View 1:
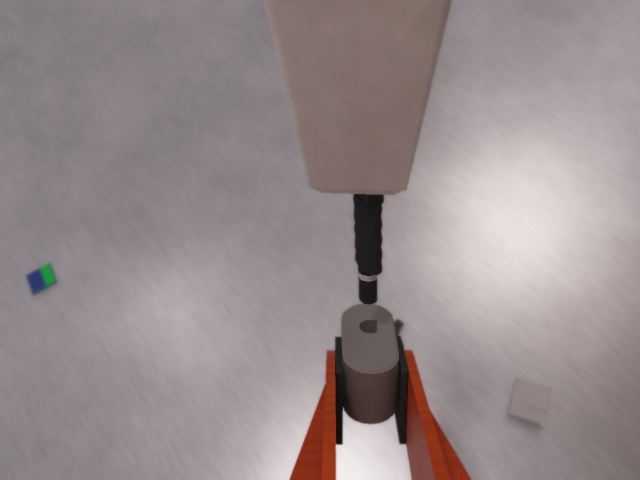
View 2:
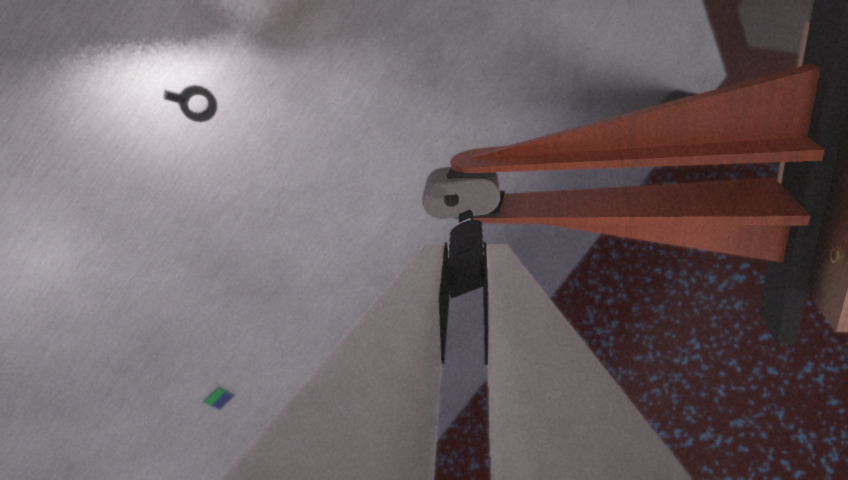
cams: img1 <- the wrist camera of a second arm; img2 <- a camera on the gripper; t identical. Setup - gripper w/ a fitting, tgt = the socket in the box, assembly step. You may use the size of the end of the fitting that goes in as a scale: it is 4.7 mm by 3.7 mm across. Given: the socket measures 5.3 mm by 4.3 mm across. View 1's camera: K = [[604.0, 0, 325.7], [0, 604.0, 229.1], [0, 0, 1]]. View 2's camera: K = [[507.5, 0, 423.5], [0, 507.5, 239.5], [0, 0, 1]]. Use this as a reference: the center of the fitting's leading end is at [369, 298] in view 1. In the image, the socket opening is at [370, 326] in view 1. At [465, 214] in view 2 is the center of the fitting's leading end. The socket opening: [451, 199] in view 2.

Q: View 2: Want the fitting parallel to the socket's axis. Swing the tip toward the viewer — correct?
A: No
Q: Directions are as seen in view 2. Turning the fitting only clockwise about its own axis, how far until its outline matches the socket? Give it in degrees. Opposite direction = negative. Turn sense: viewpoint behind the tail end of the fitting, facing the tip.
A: 19
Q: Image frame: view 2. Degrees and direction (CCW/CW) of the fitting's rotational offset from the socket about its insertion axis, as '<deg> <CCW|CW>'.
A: 19 CCW
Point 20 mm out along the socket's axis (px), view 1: [371, 256]
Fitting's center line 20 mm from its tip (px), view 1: [367, 221]
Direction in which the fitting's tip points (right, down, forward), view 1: [0.05, 0.87, 0.49]
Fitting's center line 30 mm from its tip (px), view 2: [465, 265]
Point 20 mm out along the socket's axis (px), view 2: [448, 225]
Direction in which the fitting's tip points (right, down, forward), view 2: [0.07, -0.49, 0.87]
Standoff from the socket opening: 11.8 mm
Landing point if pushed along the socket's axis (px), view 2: [466, 200]
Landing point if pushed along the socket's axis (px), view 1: [368, 339]
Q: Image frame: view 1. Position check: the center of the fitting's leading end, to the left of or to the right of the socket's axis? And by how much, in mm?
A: Left, 0.5 mm
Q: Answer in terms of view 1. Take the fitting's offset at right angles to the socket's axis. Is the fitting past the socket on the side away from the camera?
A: No
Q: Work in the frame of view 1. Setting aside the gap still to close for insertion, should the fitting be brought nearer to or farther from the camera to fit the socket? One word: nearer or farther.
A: farther
